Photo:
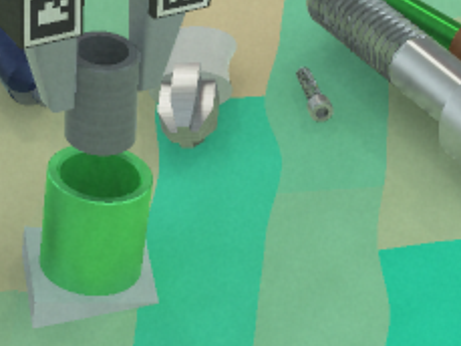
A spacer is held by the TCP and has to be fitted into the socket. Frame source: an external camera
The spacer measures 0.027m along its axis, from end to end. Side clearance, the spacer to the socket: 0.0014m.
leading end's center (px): (100, 134)
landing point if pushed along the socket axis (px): (96, 167)
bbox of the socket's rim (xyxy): [59, 149, 140, 196]
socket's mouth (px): (100, 172)

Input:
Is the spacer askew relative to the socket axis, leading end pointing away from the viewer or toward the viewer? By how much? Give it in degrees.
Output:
2° away

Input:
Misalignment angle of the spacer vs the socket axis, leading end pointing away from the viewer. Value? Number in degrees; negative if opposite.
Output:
2
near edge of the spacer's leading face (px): (98, 155)

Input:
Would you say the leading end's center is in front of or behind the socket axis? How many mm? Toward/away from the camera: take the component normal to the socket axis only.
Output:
1.8 mm behind

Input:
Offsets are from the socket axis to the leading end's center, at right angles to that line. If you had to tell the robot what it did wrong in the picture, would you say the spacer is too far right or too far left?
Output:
I'd say it's too far left.

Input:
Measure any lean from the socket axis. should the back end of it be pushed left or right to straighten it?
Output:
right
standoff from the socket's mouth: 11.3 mm
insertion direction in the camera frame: [-0.27, 0.73, 0.63]
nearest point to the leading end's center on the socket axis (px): (104, 138)
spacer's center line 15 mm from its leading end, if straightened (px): (105, 88)
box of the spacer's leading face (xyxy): [64, 113, 135, 155]
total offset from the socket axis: 2.2 mm
